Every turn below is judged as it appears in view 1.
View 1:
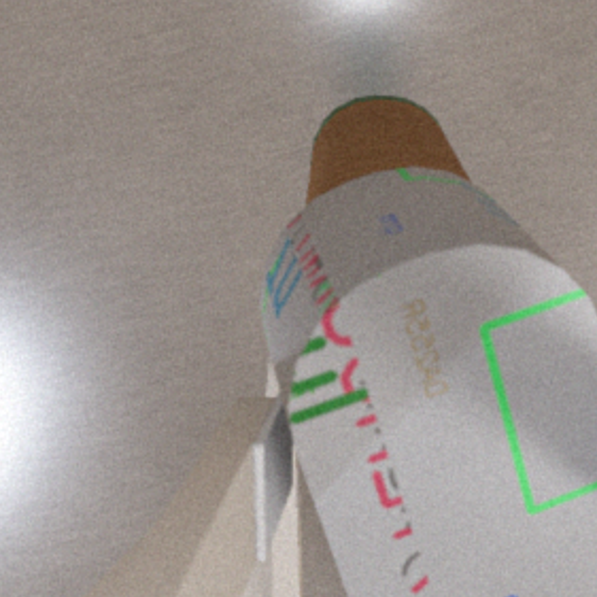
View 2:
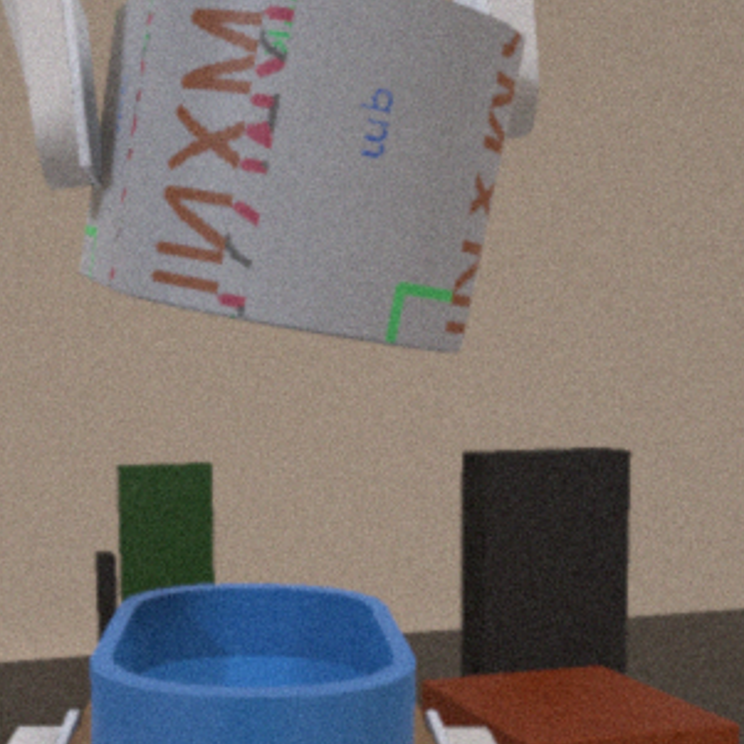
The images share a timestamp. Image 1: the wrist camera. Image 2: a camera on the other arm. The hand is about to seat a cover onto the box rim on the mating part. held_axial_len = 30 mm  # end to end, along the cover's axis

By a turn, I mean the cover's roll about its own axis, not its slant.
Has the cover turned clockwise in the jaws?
no
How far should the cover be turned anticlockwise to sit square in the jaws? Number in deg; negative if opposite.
-15
